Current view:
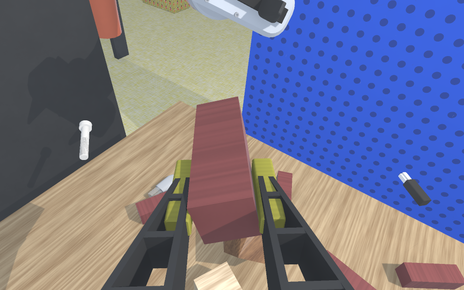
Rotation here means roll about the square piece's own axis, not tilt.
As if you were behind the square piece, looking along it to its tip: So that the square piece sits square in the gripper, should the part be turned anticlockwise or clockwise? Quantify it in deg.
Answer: 12° clockwise
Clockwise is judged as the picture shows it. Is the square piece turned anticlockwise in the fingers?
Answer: yes
